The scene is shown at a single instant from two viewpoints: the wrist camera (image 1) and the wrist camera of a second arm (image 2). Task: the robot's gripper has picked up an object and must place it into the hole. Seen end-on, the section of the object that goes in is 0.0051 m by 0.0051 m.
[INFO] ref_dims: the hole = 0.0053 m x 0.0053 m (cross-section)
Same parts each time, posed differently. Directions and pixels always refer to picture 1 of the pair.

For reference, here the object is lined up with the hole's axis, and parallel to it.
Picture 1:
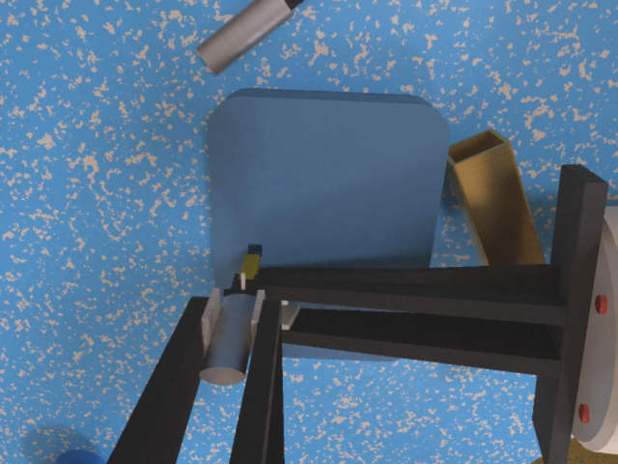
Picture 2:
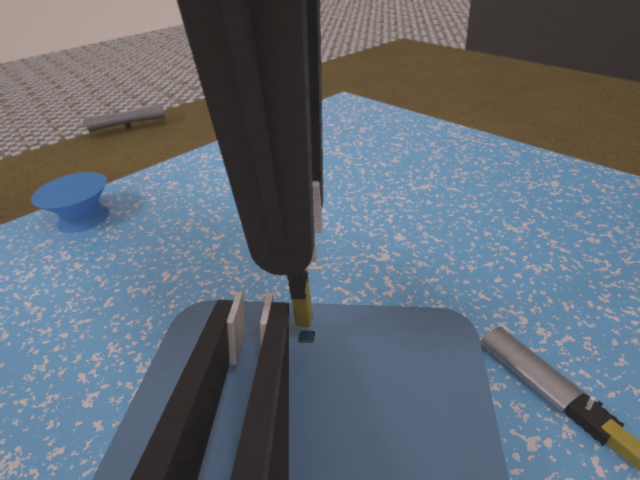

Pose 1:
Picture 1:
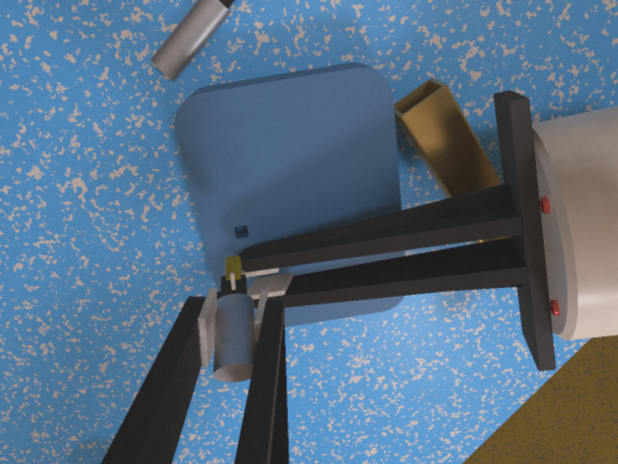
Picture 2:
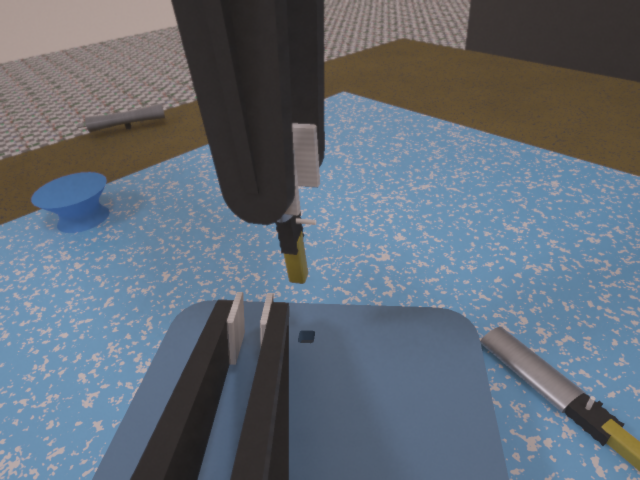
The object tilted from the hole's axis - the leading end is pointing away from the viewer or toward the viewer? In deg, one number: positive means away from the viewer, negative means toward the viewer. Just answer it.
+1.9
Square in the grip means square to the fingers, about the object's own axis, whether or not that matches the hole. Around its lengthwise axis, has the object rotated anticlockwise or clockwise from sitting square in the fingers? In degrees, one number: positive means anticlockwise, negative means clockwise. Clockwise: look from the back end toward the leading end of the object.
+3.6
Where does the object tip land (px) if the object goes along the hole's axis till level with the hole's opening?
(238, 232)

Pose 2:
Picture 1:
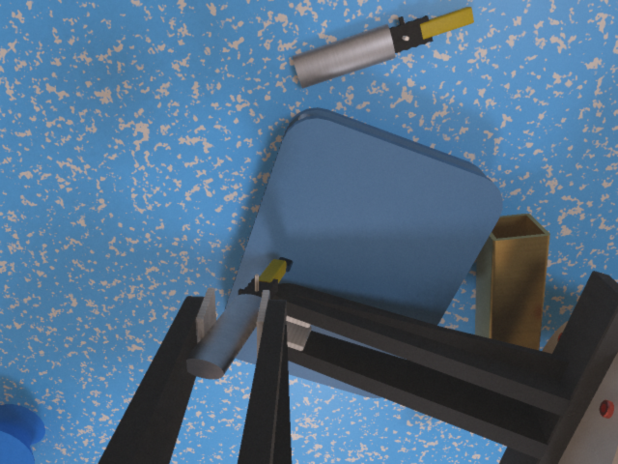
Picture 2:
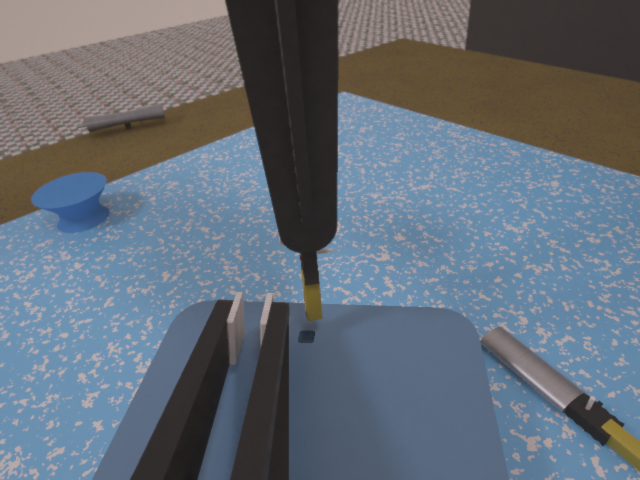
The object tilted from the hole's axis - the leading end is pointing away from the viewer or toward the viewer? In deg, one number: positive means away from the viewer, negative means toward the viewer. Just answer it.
+0.8
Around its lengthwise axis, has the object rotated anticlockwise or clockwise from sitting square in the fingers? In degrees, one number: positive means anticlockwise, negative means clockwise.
-0.3
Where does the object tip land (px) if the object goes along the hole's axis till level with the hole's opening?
(280, 256)

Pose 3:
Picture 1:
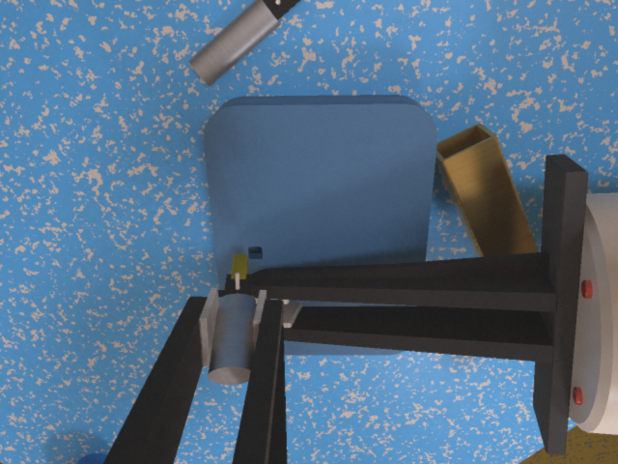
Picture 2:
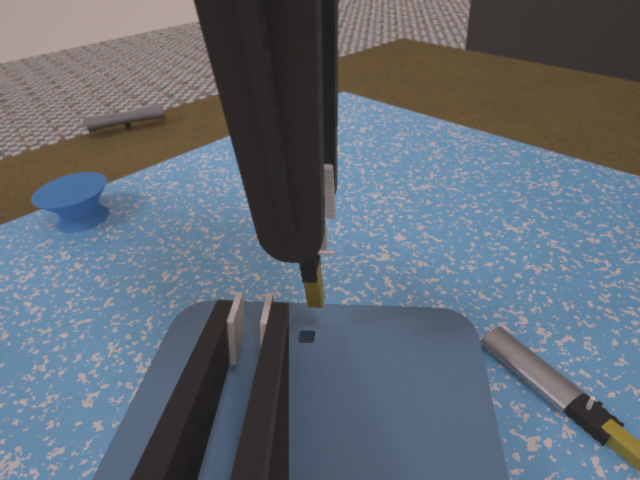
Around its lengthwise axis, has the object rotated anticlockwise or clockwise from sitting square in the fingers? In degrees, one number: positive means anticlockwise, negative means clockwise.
0.0
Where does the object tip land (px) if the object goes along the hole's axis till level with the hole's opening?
(245, 244)

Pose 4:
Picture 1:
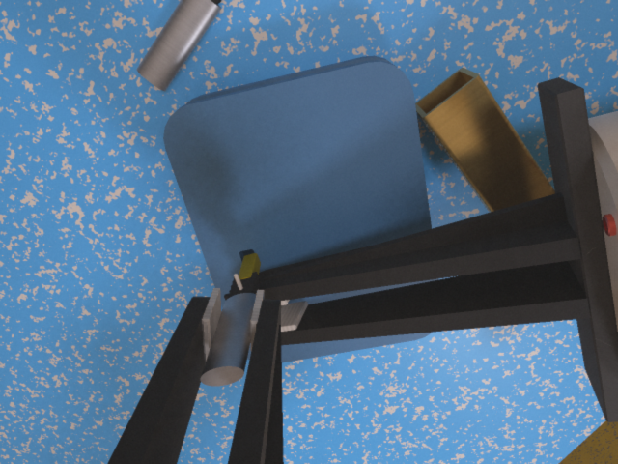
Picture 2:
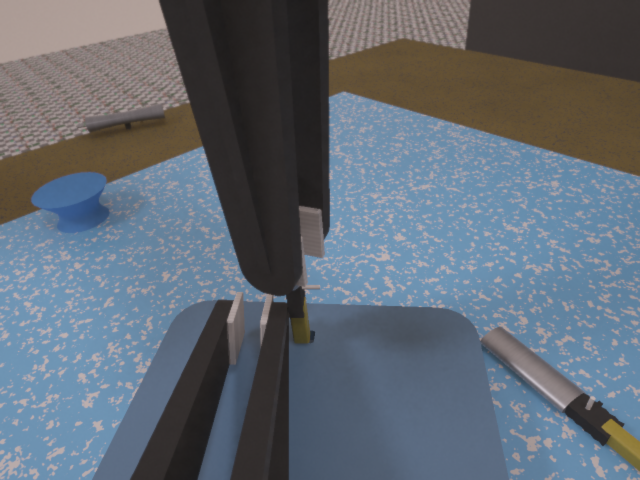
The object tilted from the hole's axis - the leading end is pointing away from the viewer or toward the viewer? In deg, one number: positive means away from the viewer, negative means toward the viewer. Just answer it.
0.0
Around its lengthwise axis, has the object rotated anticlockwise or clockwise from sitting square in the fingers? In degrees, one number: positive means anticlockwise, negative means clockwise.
+18.6
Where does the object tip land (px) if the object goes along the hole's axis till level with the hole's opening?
(252, 258)

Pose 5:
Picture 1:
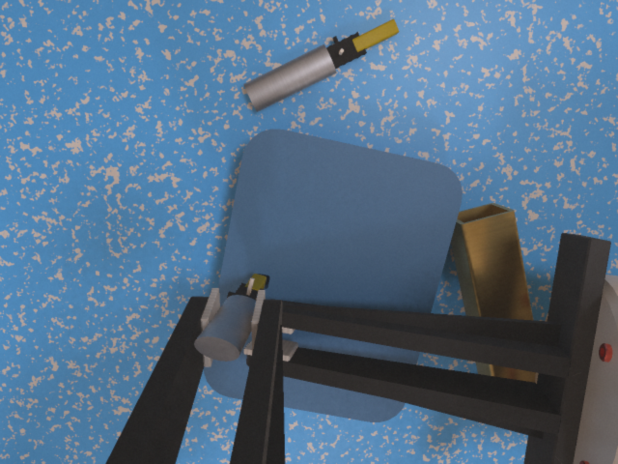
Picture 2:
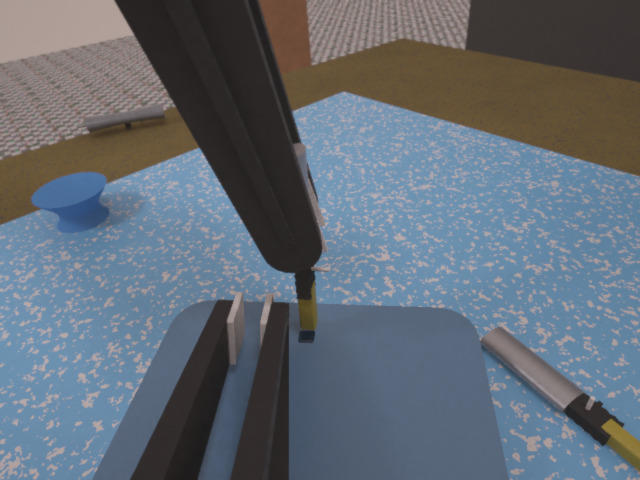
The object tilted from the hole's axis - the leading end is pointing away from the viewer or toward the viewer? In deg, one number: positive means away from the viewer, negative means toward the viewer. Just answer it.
+0.4
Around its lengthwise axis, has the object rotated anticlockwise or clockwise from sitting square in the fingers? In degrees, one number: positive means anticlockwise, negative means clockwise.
-12.9
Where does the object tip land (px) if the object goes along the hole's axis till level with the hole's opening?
(259, 277)
